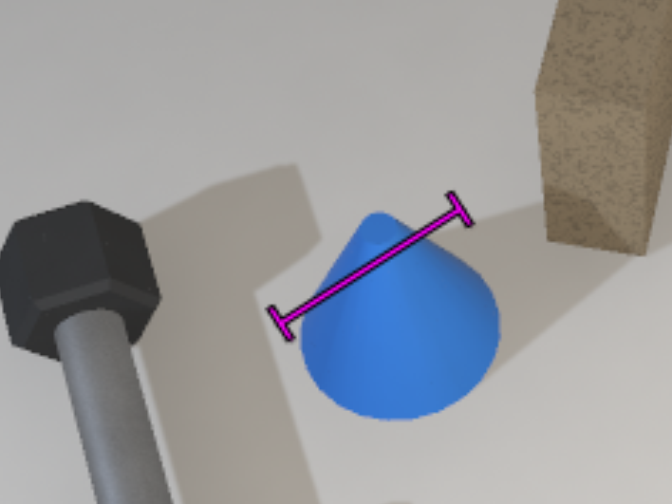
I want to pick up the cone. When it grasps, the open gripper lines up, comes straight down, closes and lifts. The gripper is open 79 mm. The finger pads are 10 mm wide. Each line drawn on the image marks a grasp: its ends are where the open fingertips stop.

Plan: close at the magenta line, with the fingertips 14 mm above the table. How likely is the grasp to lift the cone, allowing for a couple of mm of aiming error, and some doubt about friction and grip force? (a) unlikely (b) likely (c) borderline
a
